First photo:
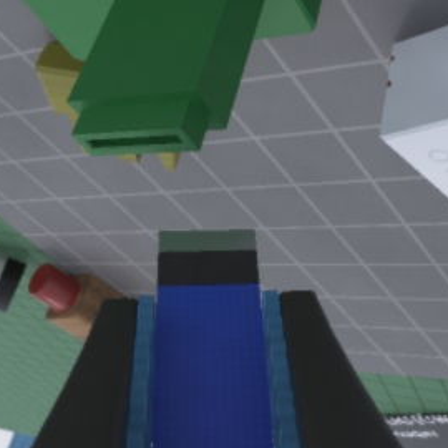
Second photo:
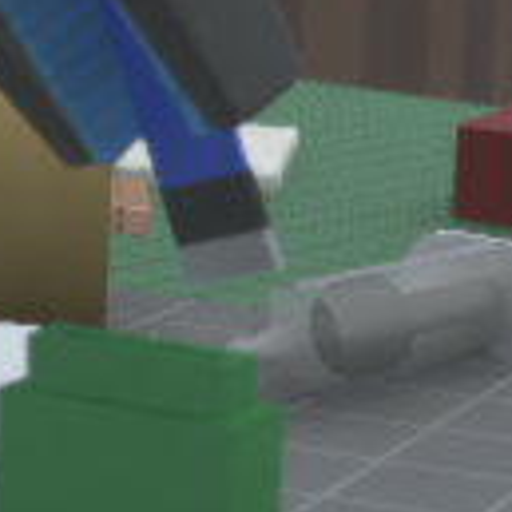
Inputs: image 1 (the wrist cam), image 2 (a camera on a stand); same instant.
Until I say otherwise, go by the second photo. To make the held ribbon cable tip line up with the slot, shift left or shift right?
Left
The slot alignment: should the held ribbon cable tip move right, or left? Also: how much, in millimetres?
8.6 mm left
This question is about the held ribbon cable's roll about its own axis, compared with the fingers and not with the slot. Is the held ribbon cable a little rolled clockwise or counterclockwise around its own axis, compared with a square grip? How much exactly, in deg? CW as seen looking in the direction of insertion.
1.6 degrees clockwise
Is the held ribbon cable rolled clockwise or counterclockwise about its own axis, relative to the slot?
Clockwise
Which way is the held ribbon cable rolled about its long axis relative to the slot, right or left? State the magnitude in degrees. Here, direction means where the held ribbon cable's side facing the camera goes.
27.7 degrees left
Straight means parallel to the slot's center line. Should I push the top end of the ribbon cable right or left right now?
Right
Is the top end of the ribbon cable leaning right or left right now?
Left
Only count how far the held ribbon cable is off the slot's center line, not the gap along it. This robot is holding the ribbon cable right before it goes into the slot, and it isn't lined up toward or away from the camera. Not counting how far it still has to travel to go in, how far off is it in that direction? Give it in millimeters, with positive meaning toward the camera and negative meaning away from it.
-20.7 mm
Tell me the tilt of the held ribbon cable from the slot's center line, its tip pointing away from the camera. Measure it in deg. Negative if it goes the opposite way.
-6.3
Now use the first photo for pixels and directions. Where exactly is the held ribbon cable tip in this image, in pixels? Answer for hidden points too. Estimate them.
[207, 231]
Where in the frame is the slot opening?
[133, 142]
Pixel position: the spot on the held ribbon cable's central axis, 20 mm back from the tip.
[210, 349]
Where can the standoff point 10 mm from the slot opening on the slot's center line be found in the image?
[110, 202]
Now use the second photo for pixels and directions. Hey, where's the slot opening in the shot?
[142, 343]
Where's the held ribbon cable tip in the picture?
[236, 276]
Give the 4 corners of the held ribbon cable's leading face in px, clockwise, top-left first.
[189, 286], [197, 283], [284, 266], [276, 269]
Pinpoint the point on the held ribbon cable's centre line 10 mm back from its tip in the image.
[204, 179]
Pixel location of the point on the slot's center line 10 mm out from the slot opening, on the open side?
[146, 235]
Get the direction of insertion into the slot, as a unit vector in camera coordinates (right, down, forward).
[-0.06, 0.97, 0.25]
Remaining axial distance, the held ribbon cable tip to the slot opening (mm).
2.5 mm
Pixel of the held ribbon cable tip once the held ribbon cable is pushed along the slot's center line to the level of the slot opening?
[235, 301]
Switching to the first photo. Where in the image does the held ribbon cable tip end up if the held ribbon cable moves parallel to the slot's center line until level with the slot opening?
[211, 217]
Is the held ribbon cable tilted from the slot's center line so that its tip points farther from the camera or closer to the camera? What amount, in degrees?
16.9 degrees farther
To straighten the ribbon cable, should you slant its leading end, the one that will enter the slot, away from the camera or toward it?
toward
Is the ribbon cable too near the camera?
No
